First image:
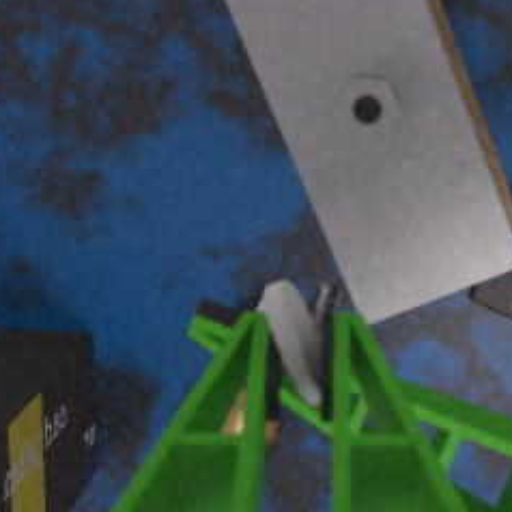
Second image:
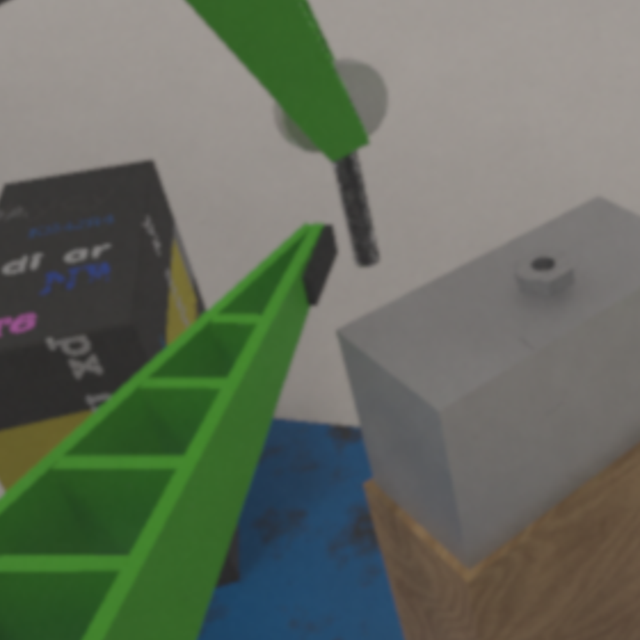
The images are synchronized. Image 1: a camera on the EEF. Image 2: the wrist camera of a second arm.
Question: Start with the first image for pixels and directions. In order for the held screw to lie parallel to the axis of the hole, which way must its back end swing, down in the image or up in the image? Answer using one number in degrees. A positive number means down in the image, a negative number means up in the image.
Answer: 0
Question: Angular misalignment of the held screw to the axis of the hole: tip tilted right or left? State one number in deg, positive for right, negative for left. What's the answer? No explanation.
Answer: 4
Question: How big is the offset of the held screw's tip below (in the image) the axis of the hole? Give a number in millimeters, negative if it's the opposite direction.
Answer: 26
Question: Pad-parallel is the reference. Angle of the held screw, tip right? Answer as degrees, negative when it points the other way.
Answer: 8
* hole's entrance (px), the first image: (367, 109)
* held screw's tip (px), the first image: (329, 294)
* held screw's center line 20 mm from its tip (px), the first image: (306, 331)
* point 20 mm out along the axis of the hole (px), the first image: (359, 127)
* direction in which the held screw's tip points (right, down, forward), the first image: [0.09, -0.31, 0.95]
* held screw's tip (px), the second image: (367, 261)
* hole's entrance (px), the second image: (543, 264)
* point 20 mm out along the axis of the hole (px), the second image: (532, 152)
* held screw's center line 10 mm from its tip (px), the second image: (355, 203)
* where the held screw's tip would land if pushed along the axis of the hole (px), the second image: (373, 286)
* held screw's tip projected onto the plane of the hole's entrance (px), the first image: (331, 286)
